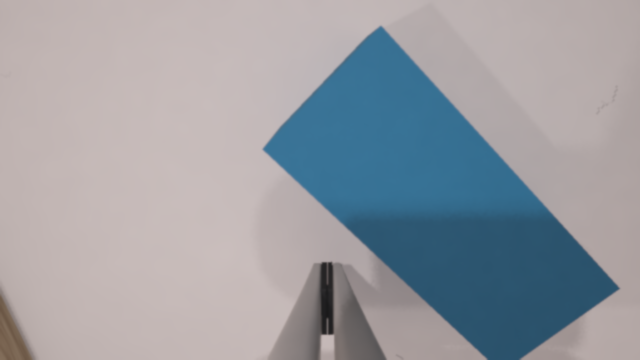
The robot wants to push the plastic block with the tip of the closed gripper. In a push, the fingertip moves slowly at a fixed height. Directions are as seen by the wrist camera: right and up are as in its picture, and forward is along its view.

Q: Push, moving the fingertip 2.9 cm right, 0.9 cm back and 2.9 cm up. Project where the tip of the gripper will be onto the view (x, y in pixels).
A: (412, 205)

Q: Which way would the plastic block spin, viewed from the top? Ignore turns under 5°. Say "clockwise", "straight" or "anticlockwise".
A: straight
